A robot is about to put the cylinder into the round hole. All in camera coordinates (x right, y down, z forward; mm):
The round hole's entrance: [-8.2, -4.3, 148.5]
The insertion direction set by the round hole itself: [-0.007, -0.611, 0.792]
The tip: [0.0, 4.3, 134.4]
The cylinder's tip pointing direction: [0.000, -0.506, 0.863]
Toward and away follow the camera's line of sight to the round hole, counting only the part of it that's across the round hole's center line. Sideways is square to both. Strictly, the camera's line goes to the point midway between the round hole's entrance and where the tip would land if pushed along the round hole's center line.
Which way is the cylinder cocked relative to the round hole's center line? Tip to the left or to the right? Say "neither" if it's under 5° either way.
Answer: neither
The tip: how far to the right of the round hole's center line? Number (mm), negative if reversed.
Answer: 8
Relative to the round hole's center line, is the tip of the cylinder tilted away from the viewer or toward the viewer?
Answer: Away
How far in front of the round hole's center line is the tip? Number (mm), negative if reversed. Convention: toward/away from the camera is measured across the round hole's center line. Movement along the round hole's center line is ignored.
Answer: 2
